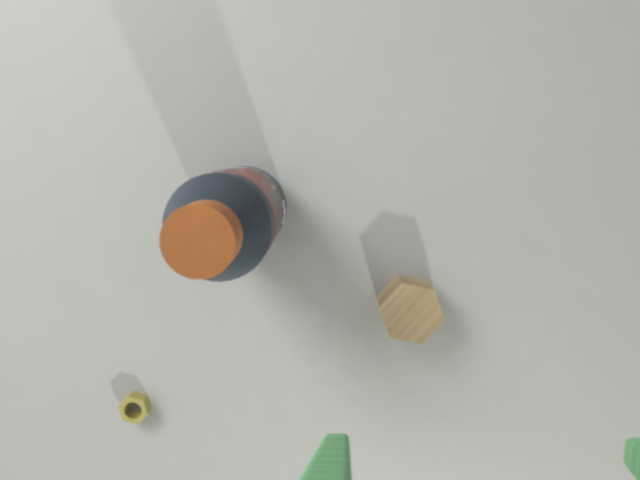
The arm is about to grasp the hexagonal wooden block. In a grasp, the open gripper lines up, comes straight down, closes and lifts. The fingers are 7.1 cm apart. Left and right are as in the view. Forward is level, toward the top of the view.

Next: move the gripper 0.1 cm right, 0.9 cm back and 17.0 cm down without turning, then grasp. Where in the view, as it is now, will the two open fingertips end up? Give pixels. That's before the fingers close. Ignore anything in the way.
(341, 299) and (467, 300)

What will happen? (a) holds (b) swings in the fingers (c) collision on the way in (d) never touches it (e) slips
a

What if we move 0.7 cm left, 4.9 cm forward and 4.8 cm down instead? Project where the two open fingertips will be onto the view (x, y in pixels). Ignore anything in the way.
(323, 231) and (539, 233)

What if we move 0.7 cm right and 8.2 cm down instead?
(359, 338) and (534, 340)

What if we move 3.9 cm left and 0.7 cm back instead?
(199, 471) and (469, 475)

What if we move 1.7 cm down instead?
(347, 414) and (592, 418)

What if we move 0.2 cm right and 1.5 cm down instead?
(355, 417) and (604, 420)
